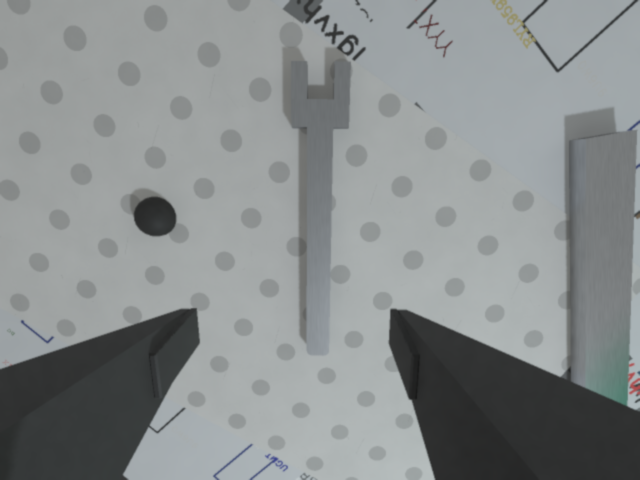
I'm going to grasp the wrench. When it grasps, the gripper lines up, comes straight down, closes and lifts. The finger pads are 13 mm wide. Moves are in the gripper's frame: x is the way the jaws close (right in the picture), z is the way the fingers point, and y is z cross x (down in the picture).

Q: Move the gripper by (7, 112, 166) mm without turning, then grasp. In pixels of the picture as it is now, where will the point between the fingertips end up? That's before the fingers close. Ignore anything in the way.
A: (319, 352)

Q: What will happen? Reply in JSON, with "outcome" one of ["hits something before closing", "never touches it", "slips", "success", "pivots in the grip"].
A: {"outcome": "pivots in the grip"}
